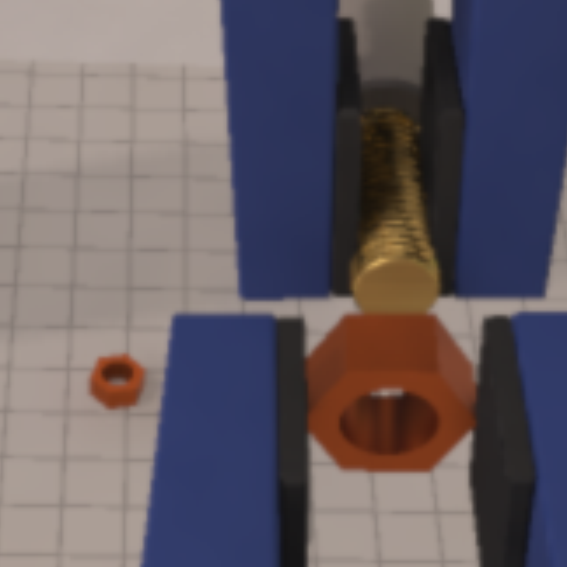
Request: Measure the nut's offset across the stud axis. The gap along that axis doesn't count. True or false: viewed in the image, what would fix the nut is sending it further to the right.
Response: True
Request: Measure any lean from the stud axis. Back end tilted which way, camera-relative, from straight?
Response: Away from the camera.
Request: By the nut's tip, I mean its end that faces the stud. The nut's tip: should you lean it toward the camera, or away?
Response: away
